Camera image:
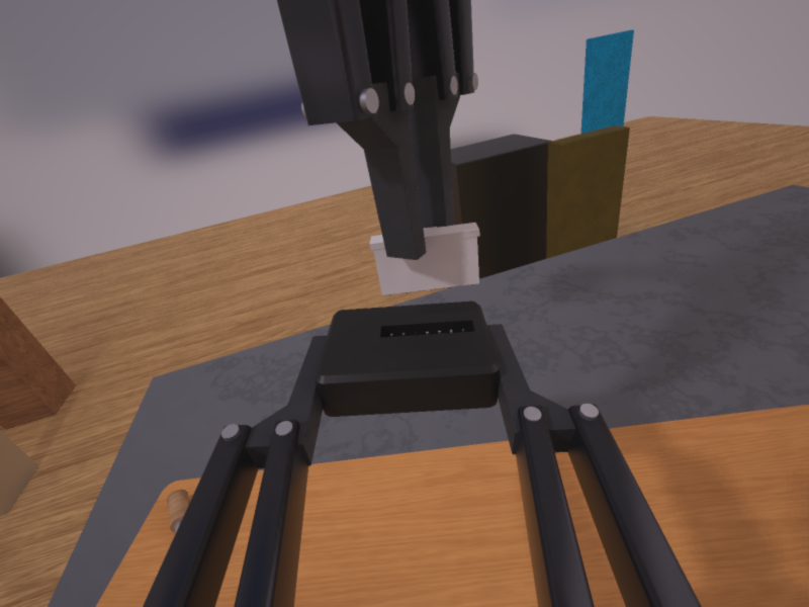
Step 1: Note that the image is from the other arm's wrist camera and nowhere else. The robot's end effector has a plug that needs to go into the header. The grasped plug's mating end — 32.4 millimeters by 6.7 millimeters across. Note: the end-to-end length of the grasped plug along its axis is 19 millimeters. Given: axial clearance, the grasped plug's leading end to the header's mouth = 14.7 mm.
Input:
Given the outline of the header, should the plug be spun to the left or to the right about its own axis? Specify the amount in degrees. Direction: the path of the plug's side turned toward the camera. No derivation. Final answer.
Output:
0°
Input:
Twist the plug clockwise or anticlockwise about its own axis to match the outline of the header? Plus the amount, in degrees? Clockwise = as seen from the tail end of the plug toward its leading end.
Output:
0°
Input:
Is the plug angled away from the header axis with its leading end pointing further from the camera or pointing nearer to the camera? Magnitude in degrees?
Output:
nearer, 1°
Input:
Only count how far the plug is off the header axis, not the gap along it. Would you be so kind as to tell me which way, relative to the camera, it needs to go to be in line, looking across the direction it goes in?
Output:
Toward the camera
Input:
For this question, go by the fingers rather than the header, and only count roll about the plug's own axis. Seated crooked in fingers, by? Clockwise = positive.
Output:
-32°
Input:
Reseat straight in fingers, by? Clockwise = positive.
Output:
+32°
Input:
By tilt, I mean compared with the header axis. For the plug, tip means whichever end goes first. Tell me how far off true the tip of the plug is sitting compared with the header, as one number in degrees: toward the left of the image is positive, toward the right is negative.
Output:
-3°
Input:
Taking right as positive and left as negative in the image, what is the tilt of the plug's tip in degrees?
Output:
3°
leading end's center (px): (429, 285)
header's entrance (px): (427, 328)
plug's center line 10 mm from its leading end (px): (426, 258)
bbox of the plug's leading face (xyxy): [382, 275, 479, 296]
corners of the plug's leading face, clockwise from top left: (383, 287), (476, 275), (479, 284), (382, 296)
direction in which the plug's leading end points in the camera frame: [0.13, 0.86, 0.50]
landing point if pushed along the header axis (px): (431, 321)
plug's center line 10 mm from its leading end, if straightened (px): (428, 258)
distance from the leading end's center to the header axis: 4.6 mm
